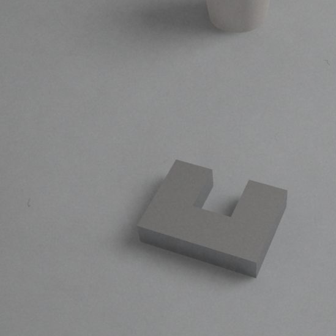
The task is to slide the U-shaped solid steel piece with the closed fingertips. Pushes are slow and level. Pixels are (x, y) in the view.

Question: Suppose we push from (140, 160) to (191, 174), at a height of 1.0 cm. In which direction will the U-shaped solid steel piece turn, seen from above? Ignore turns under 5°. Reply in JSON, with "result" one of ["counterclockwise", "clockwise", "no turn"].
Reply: {"result": "clockwise"}
